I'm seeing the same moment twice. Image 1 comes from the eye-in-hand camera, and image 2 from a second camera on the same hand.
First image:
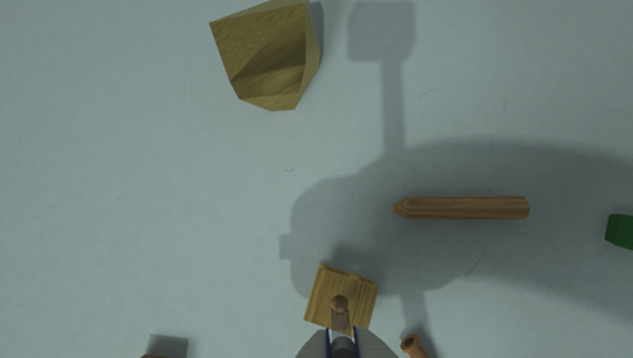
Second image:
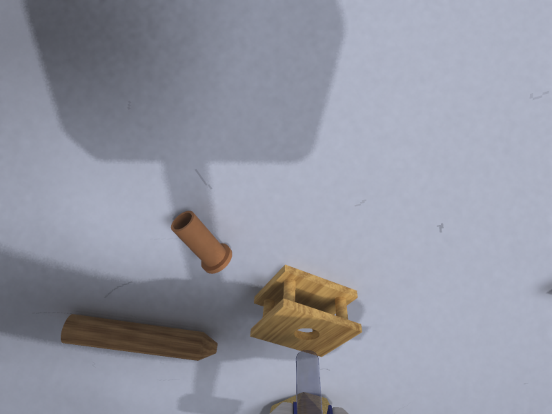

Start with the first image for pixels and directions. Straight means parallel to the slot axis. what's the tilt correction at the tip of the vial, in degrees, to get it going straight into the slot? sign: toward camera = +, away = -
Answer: -13°
